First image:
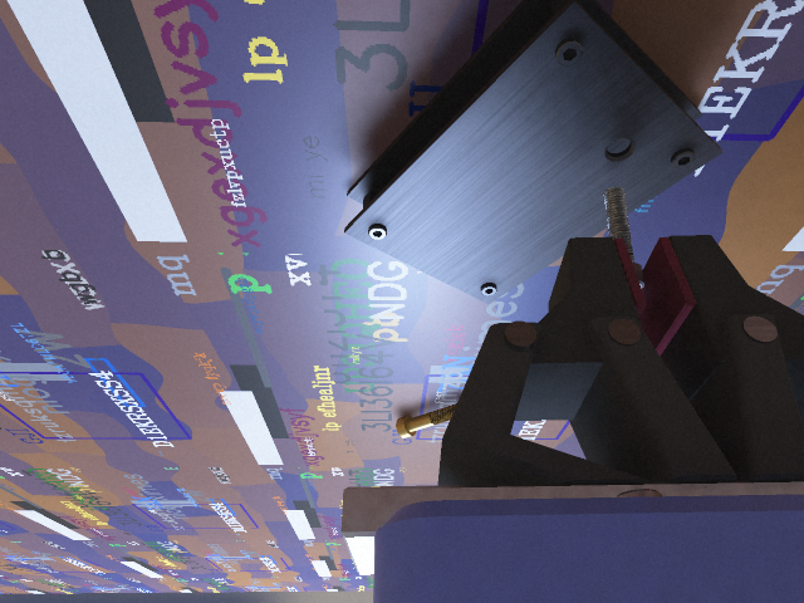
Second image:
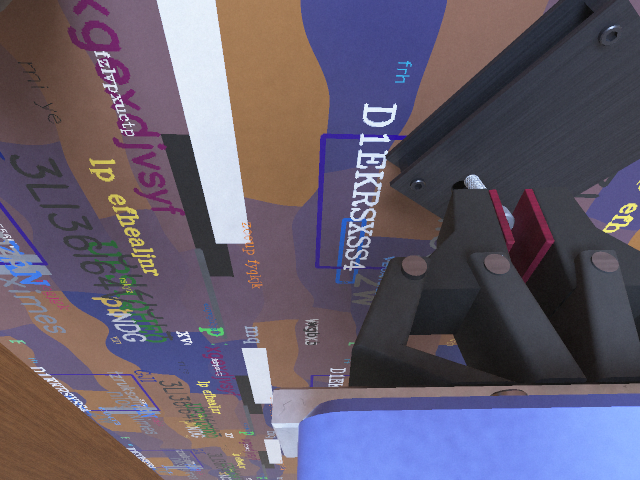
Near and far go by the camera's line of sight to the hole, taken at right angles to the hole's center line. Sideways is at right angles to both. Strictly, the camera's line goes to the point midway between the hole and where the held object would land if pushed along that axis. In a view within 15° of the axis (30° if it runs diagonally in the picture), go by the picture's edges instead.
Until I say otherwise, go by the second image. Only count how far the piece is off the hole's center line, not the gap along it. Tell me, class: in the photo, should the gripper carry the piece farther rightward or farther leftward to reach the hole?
It should carry it farther leftward.
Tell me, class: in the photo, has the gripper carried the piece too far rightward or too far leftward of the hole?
It has carried it too far rightward.
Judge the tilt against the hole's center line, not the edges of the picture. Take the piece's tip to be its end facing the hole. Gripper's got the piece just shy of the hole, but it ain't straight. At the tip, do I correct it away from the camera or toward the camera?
Toward
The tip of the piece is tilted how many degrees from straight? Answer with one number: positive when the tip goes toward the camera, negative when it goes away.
-11°
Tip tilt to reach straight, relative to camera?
11° toward the camera.
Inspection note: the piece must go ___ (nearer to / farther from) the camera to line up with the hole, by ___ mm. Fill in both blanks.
Farther from, 6.1 mm
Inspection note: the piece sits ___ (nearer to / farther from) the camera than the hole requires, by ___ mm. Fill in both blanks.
Nearer to, 6.1 mm
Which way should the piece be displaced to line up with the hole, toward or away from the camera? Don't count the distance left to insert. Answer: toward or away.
away
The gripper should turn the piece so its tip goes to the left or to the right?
So the tip goes to the right.
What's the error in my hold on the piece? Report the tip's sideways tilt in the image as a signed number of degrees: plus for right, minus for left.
-8°
